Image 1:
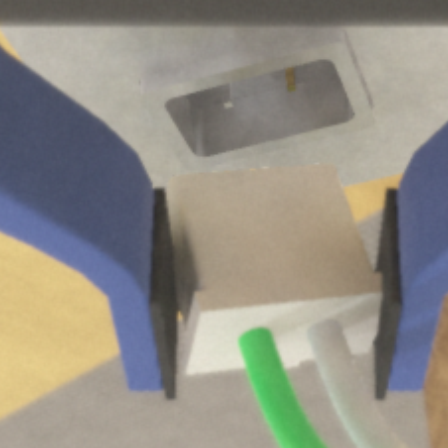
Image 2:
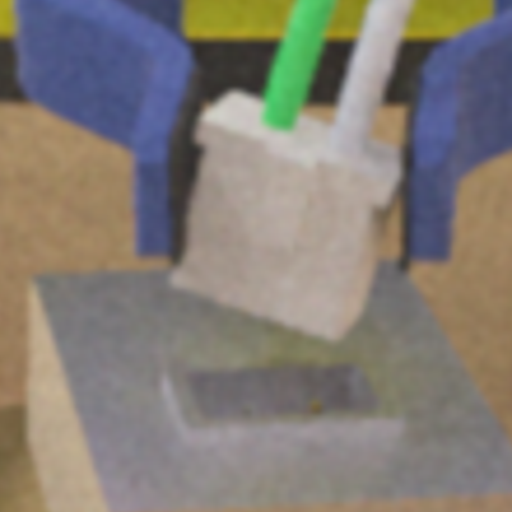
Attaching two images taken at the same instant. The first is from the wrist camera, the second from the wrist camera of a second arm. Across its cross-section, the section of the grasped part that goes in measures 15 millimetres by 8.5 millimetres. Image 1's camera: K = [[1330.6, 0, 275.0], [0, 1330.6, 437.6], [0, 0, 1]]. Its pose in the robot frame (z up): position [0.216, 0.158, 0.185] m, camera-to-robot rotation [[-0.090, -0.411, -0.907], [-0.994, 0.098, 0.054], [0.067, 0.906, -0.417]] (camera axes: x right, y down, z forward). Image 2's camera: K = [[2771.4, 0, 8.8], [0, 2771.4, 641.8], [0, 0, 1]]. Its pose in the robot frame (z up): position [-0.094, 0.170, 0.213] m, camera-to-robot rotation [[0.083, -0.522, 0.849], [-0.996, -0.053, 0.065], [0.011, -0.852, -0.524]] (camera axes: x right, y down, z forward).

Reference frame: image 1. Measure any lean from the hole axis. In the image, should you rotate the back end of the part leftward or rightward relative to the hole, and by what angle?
Leftward, 11°
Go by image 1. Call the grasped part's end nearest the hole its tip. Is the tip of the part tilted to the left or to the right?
The tip is tilted to the left.
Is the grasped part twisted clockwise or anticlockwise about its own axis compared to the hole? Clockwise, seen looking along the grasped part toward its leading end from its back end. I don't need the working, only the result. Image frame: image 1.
clockwise
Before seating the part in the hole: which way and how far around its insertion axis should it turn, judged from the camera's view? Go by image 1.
counterclockwise 29°
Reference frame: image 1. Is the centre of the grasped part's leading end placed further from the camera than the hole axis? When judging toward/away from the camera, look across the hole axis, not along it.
yes
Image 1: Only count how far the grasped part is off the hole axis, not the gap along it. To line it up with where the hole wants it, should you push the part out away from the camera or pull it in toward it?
Pull in
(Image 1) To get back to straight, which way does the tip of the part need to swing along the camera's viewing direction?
Toward the camera
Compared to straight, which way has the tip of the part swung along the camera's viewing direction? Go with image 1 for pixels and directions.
Away from the camera
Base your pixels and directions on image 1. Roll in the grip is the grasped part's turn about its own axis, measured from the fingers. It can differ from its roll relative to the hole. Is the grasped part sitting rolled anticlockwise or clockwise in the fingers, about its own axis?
clockwise
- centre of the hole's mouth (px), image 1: (260, 110)
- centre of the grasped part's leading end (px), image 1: (245, 199)
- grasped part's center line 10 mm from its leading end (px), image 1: (275, 290)
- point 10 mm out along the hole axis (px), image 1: (267, 203)
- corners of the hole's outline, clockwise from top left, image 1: (160, 101), (331, 56), (357, 119), (196, 159)
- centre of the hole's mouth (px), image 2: (282, 390)
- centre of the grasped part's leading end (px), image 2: (265, 298)
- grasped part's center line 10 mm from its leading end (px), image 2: (297, 187)
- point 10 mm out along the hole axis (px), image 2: (290, 282)
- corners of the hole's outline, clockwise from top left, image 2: (182, 371), (359, 363), (384, 410), (202, 419)
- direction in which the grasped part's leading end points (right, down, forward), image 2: [-0.21, 0.84, 0.49]
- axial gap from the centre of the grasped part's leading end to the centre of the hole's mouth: 0.009 m
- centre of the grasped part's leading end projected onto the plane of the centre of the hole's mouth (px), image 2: (259, 393)
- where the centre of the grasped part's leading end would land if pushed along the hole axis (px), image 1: (239, 118)
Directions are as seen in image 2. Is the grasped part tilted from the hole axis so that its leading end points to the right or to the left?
left
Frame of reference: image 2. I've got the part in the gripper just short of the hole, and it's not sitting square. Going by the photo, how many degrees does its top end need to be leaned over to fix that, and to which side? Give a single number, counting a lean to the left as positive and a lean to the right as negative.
11°
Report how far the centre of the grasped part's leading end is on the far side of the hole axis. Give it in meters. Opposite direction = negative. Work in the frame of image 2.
-0.001
